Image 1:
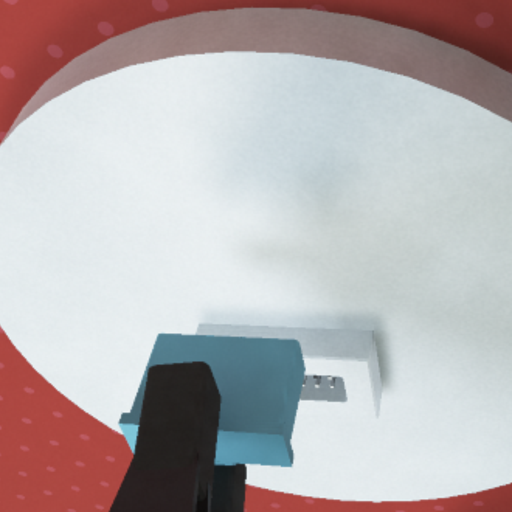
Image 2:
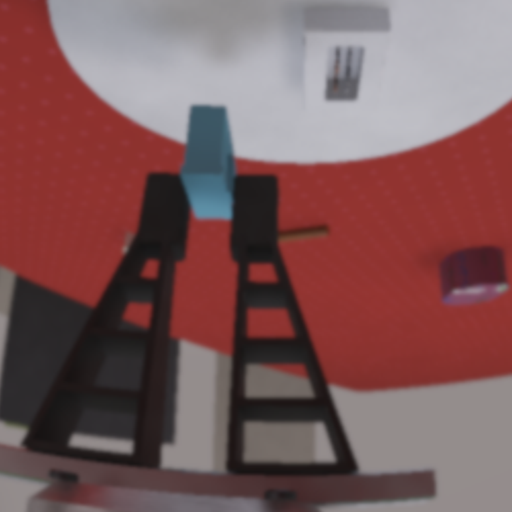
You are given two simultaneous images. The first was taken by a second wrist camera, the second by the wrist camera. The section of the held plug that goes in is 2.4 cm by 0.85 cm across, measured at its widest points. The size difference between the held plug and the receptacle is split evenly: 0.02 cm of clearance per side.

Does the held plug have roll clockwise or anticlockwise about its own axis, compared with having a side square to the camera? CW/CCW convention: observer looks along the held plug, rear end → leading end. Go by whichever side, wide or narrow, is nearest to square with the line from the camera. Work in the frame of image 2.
Anticlockwise
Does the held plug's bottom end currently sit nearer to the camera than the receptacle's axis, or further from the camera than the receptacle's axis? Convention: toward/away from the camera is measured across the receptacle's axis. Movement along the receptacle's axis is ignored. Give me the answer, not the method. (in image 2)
Further
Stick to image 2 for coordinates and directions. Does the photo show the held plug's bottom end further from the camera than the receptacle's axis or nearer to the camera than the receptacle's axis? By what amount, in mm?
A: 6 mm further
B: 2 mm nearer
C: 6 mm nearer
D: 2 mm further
D
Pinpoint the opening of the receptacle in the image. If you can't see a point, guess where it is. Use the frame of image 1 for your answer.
(285, 386)
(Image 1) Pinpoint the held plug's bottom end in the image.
(232, 351)
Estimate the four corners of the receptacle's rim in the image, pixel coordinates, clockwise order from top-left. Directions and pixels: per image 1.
(222, 370), (343, 376), (348, 402), (231, 395)
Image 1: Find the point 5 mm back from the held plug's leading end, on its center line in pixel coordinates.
(224, 376)
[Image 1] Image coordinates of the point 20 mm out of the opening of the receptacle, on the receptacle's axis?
(265, 476)
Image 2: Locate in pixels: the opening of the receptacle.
(343, 75)
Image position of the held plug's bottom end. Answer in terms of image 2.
(213, 130)
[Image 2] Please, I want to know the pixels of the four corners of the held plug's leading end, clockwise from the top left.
(189, 103), (226, 104), (234, 153), (202, 152)
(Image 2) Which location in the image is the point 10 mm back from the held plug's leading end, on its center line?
(210, 167)
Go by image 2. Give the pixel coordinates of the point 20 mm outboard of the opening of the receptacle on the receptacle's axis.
(347, 145)
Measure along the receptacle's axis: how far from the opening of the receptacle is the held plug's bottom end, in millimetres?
15 mm
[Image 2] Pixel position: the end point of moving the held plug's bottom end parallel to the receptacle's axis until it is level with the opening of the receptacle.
(217, 77)
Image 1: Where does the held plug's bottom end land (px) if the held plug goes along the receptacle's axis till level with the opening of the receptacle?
(251, 280)
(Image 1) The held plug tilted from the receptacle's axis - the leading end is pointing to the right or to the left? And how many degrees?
0 degrees
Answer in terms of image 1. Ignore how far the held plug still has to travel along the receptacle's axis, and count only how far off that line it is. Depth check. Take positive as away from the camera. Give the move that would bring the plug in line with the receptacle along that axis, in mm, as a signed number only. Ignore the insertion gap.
+30
